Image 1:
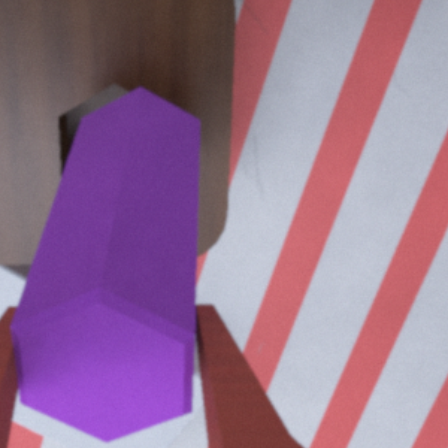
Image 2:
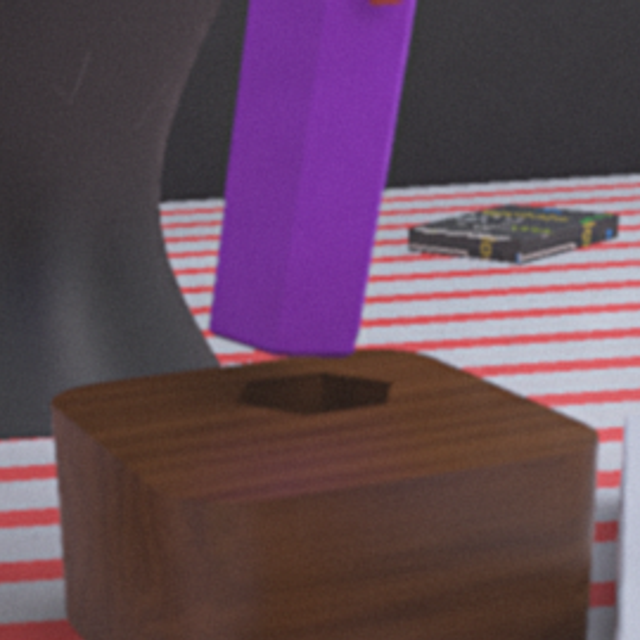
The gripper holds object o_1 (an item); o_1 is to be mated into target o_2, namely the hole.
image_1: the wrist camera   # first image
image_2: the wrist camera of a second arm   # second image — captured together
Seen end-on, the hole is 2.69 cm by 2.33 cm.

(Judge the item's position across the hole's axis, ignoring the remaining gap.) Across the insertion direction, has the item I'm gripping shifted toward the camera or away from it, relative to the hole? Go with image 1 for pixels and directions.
It has shifted toward the camera.

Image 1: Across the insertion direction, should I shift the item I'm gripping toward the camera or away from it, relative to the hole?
I should shift it away from the camera.

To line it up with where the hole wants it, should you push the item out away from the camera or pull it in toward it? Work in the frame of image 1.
Push out

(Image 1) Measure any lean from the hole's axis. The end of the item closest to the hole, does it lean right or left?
It leans right.

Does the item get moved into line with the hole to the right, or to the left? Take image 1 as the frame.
left

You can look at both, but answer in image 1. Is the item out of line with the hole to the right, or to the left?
right

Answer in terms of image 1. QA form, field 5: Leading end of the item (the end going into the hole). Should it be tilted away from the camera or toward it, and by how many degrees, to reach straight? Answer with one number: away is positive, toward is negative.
8°

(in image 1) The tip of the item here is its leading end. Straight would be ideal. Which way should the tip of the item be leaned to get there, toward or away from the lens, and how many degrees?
Away from the lens, 8°
